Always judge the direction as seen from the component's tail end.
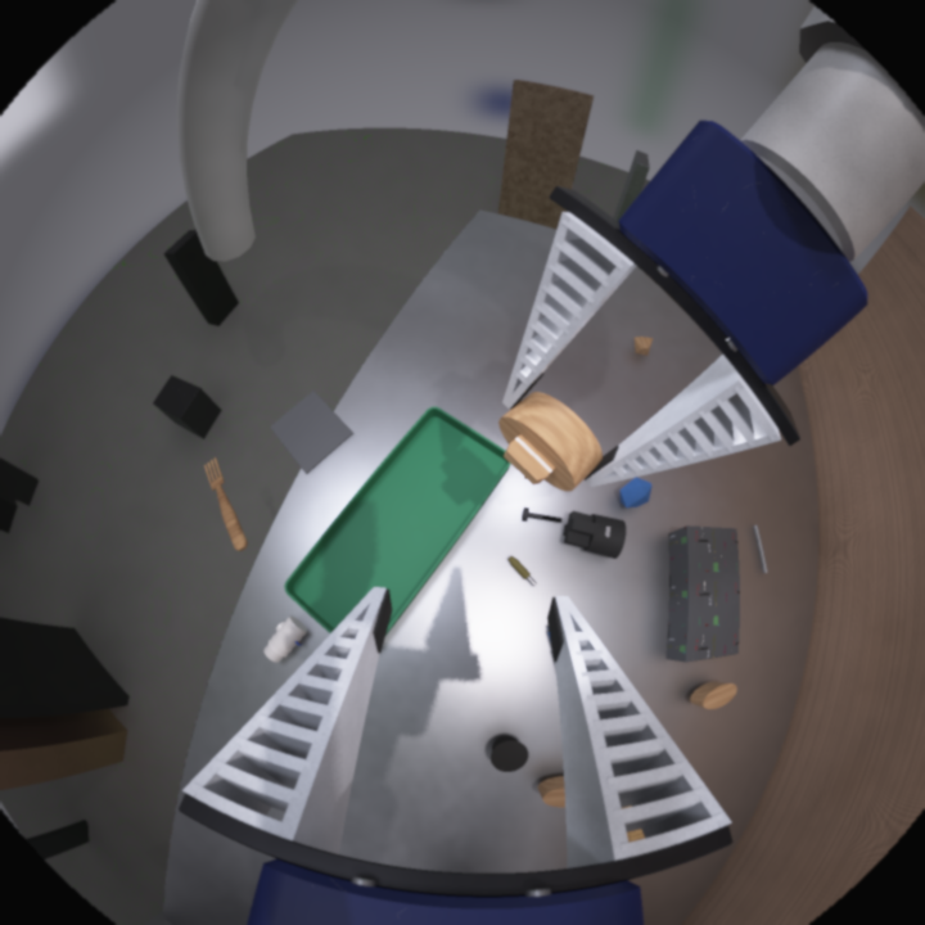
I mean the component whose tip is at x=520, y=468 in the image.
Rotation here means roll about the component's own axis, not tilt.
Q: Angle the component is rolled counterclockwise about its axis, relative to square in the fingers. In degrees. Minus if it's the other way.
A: -10
